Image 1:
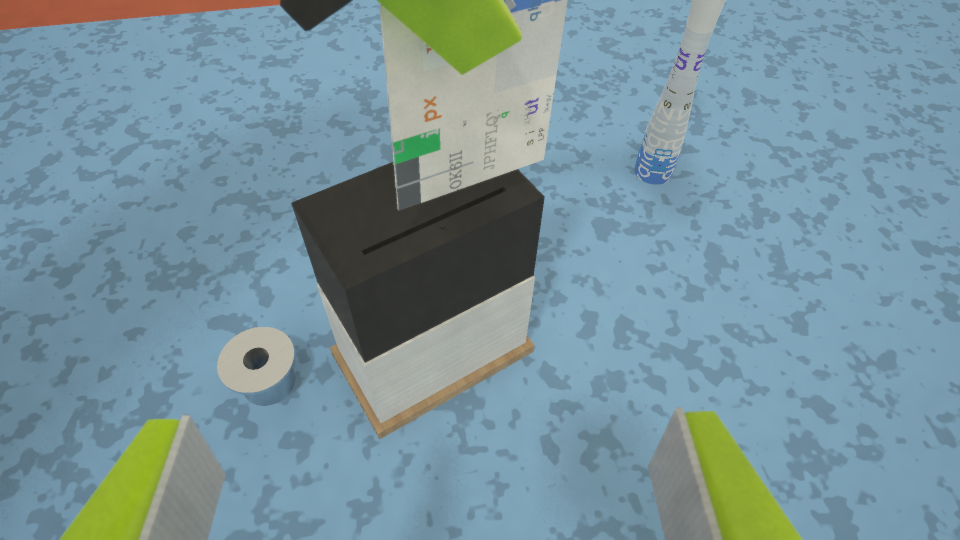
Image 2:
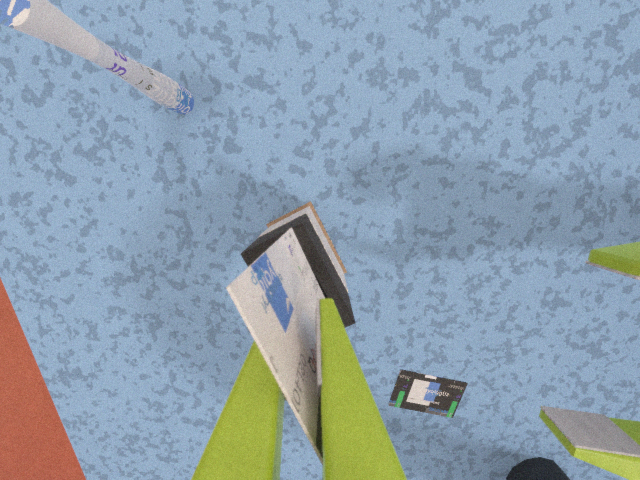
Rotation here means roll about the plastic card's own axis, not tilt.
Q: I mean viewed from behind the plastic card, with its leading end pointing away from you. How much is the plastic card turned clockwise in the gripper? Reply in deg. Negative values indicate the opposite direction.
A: -24
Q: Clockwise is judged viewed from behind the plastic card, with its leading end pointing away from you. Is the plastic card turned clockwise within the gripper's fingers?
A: No
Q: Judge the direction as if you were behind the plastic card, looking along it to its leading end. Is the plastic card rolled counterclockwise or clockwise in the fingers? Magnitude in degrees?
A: Counterclockwise, 24°
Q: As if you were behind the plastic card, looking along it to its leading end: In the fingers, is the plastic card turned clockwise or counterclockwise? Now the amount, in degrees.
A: Counterclockwise, 24°
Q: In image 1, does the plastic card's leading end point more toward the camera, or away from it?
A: Away
